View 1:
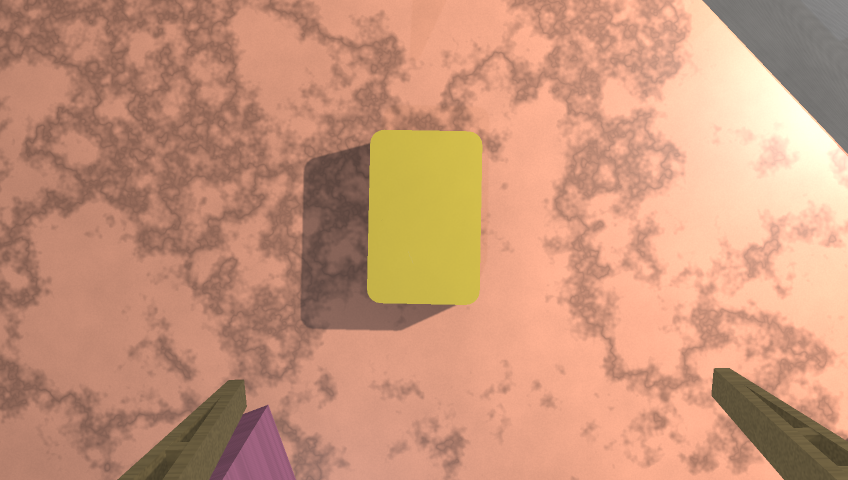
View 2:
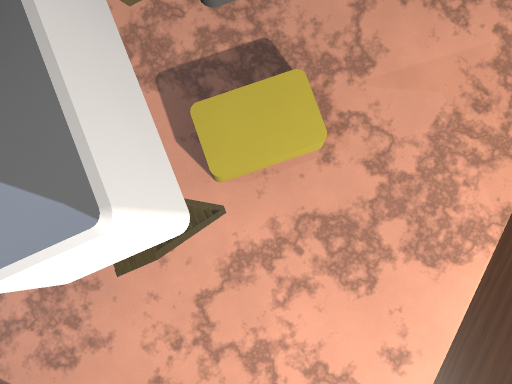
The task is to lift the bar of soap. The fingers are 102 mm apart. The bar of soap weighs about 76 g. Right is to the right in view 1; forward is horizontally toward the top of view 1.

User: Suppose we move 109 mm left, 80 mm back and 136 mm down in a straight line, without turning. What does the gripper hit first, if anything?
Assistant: Nothing
